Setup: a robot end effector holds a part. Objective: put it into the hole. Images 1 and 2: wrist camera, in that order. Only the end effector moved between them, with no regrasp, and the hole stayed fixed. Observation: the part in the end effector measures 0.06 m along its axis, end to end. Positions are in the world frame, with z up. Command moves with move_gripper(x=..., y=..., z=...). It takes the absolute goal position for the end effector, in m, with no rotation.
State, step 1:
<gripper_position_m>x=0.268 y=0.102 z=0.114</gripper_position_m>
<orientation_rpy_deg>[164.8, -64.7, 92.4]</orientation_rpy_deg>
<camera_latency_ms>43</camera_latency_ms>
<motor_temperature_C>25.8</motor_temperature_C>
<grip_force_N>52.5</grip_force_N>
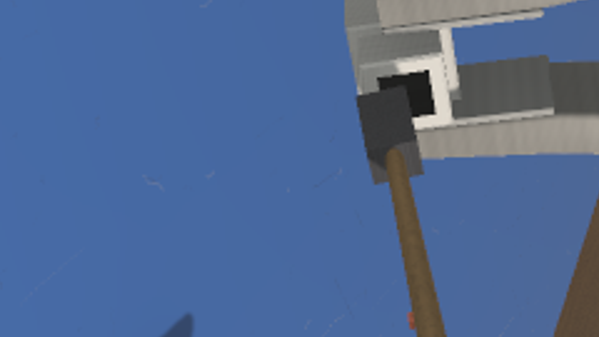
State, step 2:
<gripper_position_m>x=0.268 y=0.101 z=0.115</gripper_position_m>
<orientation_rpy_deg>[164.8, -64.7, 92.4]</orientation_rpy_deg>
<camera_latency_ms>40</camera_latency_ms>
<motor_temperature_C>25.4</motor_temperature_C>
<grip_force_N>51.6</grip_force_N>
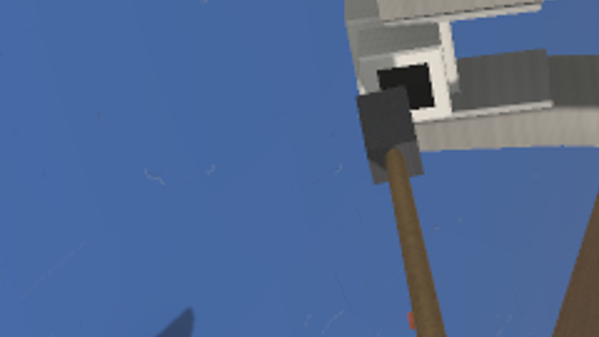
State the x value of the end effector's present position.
0.268 m
